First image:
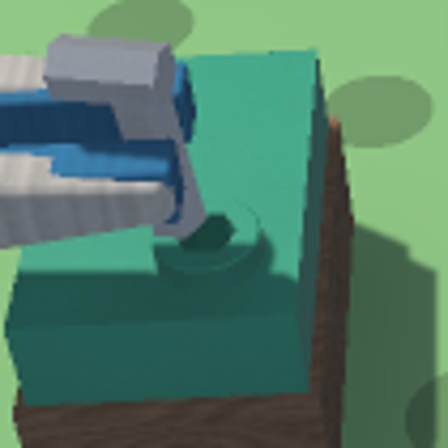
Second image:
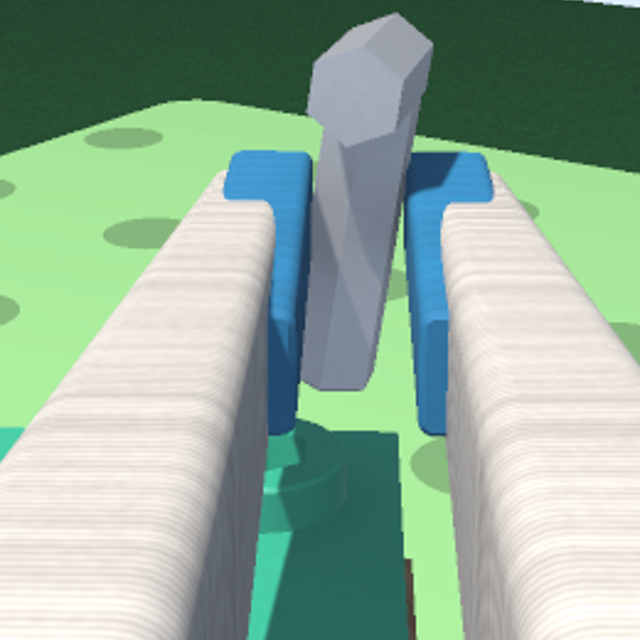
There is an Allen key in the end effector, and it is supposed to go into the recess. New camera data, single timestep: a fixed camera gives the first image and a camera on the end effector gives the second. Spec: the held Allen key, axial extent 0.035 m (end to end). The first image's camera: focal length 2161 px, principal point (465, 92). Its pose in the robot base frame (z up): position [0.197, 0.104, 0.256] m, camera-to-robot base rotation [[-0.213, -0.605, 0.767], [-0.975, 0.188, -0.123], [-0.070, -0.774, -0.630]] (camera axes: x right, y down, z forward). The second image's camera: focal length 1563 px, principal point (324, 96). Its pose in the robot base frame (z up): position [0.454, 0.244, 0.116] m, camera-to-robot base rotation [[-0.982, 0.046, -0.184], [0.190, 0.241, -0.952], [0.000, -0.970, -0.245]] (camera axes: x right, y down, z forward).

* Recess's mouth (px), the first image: (205, 232)
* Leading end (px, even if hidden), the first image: (178, 218)
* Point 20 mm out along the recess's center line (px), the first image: (184, 128)
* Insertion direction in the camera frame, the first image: [0.07, 0.77, 0.63]
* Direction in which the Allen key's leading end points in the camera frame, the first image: [0.10, 0.67, 0.74]
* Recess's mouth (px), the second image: (264, 449)
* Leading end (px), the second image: (329, 375)
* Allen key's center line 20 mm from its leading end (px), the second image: (361, 178)
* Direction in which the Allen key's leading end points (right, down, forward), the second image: [-0.15, 0.95, 0.27]
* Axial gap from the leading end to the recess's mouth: 9 mm
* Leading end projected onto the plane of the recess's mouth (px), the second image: (329, 459)
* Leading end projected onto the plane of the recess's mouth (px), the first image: (187, 263)
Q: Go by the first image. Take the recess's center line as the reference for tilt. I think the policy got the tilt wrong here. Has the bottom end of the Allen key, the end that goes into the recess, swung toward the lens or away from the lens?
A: away
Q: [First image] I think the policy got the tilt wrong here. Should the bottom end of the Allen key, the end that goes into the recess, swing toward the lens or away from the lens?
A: toward
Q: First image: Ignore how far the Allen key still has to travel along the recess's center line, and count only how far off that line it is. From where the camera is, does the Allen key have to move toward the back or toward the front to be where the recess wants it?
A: back
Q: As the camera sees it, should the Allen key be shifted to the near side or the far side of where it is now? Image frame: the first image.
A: the far side
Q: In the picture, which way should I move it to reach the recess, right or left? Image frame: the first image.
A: right
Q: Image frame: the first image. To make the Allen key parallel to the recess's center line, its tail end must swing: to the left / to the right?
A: Right
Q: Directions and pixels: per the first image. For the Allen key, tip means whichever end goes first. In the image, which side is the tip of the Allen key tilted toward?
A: Right
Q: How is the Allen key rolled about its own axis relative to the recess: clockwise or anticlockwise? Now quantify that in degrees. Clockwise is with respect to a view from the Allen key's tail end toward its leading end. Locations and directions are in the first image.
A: 12° clockwise
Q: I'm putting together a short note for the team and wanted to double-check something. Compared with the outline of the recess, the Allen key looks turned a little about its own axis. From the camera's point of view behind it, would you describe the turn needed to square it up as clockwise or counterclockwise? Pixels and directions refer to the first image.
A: Counterclockwise
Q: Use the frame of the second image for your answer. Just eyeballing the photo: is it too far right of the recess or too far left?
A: It's too far right.
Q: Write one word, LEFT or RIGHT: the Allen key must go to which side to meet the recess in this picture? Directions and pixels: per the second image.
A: LEFT
